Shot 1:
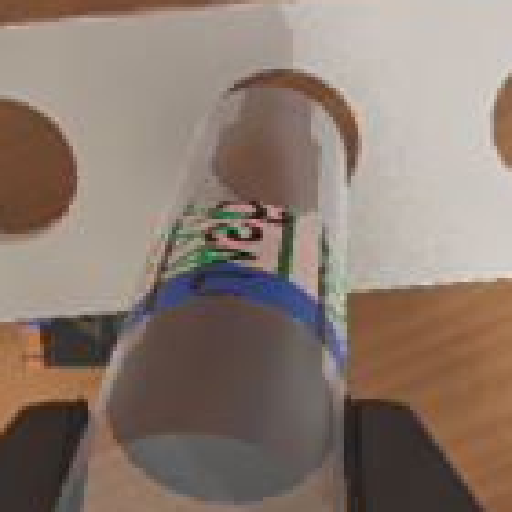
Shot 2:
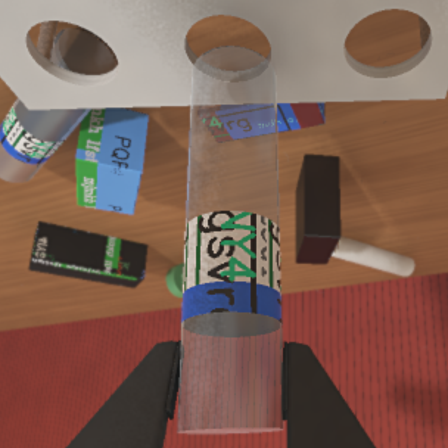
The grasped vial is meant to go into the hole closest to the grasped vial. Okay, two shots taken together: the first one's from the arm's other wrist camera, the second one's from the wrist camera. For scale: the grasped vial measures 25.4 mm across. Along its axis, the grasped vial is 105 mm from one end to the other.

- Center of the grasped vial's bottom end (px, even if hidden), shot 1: [268, 159]
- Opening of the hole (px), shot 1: [282, 146]
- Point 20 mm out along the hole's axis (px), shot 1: [280, 185]
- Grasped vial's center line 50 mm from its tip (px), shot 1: [244, 289]
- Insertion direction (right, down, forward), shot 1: [0.00, -0.42, 0.91]
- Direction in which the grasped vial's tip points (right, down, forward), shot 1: [0.04, -0.43, 0.90]
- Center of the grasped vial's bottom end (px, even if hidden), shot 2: [234, 76]
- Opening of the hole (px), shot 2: [228, 51]
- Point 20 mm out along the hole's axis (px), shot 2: [225, 105]
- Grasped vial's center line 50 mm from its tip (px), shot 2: [233, 225]
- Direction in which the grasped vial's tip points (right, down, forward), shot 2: [-0.03, -0.95, 0.30]
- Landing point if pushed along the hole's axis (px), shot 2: [235, 53]
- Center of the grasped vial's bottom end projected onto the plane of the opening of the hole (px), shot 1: [269, 142]
